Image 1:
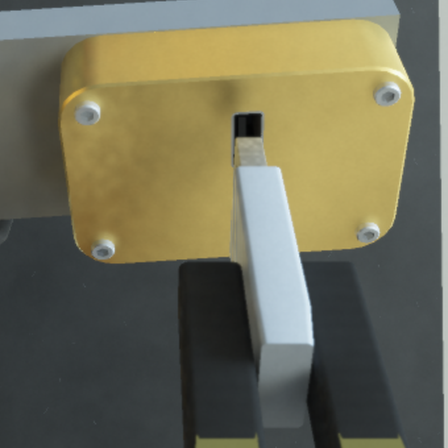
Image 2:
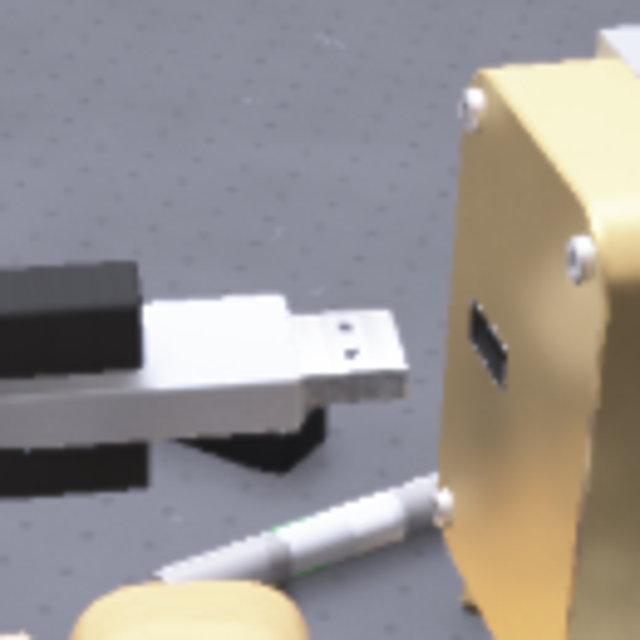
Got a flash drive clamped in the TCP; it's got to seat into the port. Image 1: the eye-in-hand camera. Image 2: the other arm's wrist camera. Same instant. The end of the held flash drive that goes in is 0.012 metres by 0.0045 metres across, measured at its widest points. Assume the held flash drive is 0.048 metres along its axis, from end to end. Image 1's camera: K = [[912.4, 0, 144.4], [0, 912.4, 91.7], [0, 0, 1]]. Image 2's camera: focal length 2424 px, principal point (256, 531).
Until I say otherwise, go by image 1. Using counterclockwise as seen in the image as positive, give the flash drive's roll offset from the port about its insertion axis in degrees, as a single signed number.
-3
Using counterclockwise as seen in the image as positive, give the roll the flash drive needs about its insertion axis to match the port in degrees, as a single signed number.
3
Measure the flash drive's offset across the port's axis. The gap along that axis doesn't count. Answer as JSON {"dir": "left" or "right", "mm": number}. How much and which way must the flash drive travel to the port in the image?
{"dir": "right", "mm": 1.0}
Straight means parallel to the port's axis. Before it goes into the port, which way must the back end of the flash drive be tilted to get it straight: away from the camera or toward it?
The back end must be tilted 7° away from the camera.
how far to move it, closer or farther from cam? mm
farther, 2.7 mm
